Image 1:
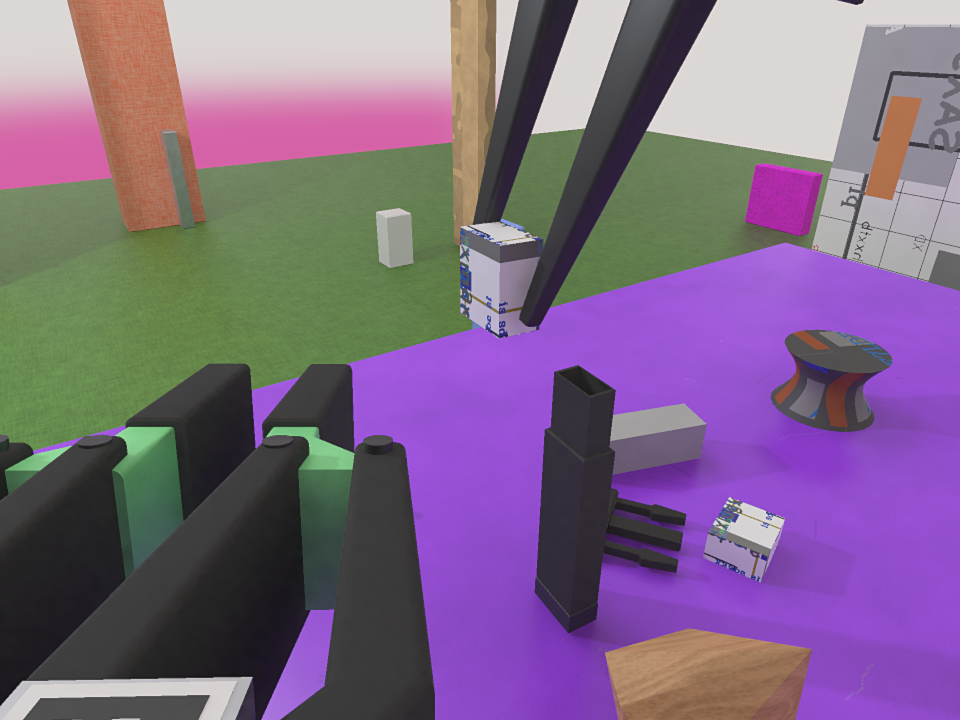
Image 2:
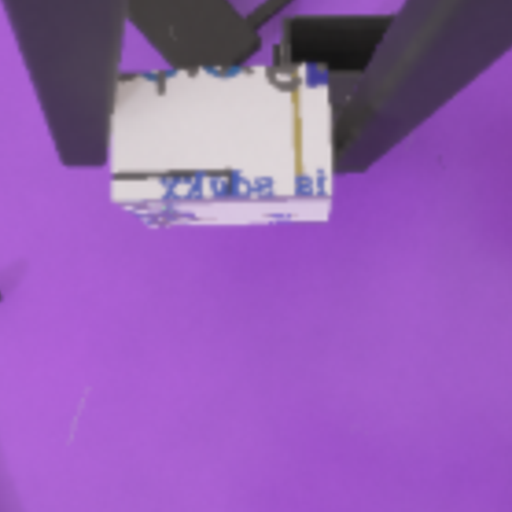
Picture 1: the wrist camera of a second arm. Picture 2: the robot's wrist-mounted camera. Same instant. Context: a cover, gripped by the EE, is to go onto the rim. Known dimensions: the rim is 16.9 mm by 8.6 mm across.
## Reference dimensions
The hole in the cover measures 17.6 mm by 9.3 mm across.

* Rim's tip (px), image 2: (344, 45)
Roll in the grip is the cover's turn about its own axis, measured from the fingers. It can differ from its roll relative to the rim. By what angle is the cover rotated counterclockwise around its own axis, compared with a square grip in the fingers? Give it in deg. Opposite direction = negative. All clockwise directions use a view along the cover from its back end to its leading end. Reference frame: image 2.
0
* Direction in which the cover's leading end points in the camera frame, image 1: [0.00, 0.90, 0.43]
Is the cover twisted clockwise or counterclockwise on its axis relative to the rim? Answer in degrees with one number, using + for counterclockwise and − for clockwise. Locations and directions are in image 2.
0
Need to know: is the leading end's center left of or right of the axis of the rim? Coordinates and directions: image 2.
Left
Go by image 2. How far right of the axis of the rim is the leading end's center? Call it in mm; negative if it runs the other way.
-14.6
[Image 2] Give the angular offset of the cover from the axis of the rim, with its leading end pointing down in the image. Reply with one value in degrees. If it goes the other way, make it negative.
1
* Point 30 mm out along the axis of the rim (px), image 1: (593, 279)
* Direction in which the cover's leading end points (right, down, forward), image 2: [0.24, 0.03, 0.97]
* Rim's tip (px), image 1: (584, 380)
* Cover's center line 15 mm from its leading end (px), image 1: (499, 268)
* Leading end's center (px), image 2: (236, 171)
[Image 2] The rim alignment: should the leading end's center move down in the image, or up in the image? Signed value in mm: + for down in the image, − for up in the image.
-19.4
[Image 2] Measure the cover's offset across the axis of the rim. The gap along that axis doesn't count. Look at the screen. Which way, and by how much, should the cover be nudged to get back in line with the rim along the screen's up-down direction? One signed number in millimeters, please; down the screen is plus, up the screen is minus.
-19.4 mm
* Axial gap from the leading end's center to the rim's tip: 16.4 mm
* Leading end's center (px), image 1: (498, 321)
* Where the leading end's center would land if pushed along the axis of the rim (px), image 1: (498, 374)
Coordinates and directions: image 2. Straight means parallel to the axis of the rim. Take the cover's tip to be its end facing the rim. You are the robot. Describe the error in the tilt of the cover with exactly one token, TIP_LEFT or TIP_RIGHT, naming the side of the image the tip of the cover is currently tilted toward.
TIP_RIGHT
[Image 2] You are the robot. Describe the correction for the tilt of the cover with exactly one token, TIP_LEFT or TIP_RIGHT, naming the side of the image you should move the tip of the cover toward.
TIP_LEFT
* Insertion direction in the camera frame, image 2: [0.21, 0.01, 0.98]
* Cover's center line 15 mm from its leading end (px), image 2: (227, 149)
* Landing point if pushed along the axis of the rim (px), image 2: (240, 188)
